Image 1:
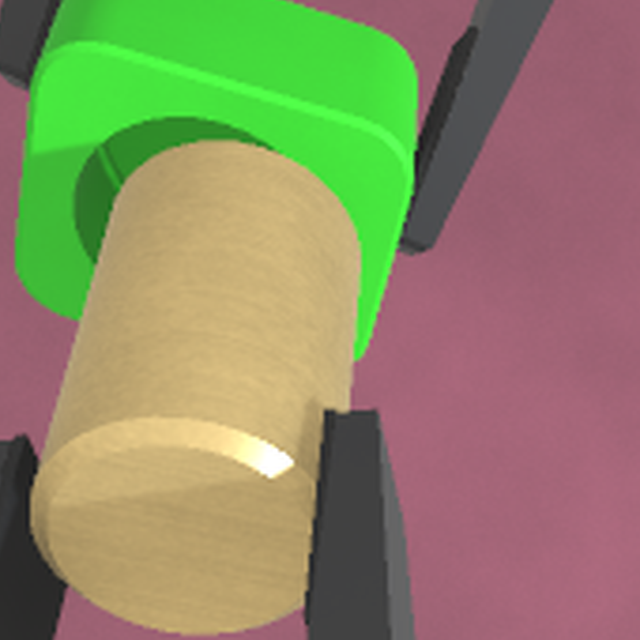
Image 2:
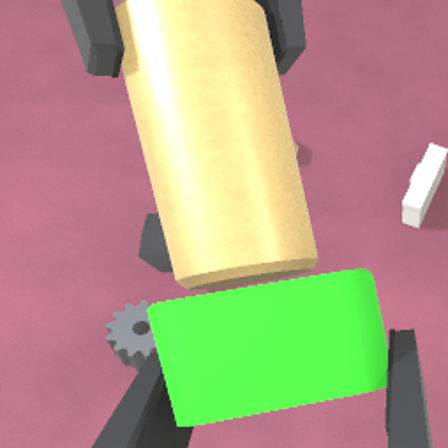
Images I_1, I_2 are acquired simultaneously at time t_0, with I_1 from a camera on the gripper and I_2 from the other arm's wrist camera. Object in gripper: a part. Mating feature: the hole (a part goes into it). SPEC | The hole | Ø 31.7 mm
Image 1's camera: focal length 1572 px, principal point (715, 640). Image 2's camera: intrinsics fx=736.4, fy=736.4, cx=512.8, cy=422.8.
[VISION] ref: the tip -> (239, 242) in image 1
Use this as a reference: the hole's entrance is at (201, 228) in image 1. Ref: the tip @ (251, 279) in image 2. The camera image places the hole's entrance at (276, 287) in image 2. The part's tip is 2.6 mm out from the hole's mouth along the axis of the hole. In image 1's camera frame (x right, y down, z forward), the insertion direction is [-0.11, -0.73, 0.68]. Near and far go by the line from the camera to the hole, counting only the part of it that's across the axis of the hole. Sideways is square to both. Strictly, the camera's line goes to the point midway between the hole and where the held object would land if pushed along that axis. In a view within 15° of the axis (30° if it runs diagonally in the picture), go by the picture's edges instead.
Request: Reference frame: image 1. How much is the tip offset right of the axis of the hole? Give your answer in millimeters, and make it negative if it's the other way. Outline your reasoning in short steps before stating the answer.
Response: Tip at (239, 242), hole at (201, 228)
Gap along the axis ≈ 2.6 mm
Pushed straight in, it lands at (240, 231)
Its miss has a component of 39.2 px right
Scale that way ≈ 8.1 px/mm
Offset = 39.2 / 8.1 = 4.8 mm
So: 4.8
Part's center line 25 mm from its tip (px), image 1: (218, 358)
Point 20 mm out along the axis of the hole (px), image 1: (182, 318)
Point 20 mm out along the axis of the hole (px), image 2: (255, 199)
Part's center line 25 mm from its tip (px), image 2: (224, 167)
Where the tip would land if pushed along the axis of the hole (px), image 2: (254, 291)
